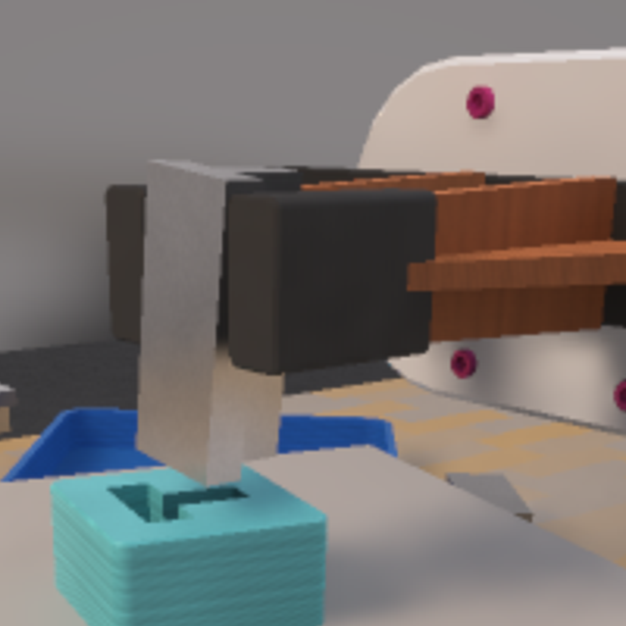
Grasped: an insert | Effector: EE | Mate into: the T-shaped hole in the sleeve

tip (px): [219, 459]
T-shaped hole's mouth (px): [184, 498]
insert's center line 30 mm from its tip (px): [235, 227]
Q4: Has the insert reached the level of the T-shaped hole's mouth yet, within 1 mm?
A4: no
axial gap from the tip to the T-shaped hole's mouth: 4.9 mm
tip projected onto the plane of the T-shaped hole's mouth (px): [218, 494]
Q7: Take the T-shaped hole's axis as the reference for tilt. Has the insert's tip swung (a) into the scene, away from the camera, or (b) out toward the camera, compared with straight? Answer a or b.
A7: a
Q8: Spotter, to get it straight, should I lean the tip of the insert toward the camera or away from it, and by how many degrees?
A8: Toward the camera, 4°
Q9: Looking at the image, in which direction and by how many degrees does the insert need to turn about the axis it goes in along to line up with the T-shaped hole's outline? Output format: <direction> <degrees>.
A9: clockwise 13
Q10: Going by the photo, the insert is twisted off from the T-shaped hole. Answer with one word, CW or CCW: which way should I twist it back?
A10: CW
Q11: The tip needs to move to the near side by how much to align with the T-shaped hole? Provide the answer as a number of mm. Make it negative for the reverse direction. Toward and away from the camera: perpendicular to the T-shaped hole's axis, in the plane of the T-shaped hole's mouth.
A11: 1.9
